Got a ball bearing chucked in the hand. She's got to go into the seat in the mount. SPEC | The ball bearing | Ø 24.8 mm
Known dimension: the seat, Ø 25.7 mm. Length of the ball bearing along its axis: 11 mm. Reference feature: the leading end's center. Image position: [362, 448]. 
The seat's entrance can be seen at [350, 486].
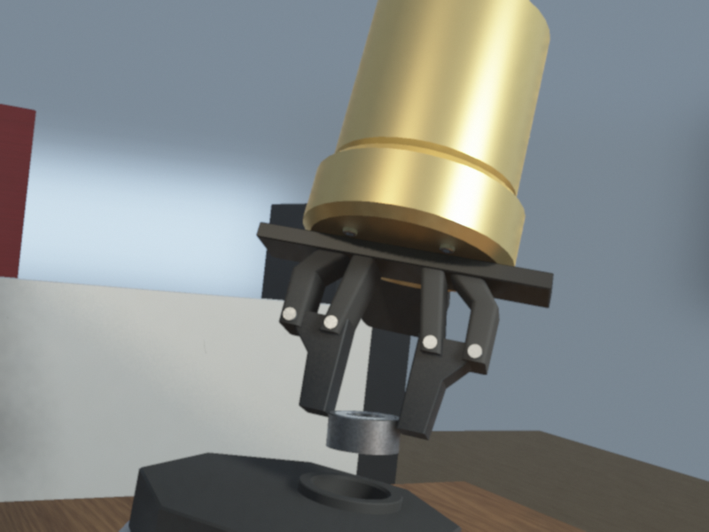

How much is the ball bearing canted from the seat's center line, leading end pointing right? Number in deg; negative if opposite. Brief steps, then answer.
Leading end at [362, 448]
10 mm back along its center line: [364, 418]
If it were straight, that would be at [367, 419]
The difference has a component of 2.9 px left
At about 2.96 px/mm, that's 2.9 / 2.96 = 1.0 mm
Its back end leans asin(1.0 / 10) = 6° that way, so its leading end points right
Answer: 6
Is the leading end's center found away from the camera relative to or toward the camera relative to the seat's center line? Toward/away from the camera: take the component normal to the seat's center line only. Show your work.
Leading end at [362, 448], seat at [350, 486]
Gap along the axis ≈ 12.7 mm
Pushed straight in, it lands at [355, 485]
Its miss has a component of 2.2 px away from the camera
Scale that way ≈ 0.72 px/mm
Offset = 2.2 / 0.72 = 3.1 mm
Answer: Away
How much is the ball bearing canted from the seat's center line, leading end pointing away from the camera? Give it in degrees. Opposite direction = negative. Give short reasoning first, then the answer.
If it were straight, the ball bearing would be seen about 79° from end-on
It's seen about 82° from end-on
Its back end leans 82 - 79 = 3° away from the camera, so its leading end points toward the camera
Answer: -3
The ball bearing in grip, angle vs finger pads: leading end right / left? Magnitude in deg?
Right, 6 degrees
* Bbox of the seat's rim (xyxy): [313, 475, 388, 498]
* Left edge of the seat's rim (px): [313, 479]
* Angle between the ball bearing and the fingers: 17 degrees
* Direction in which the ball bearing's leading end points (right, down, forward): [-0.09, 0.99, -0.06]
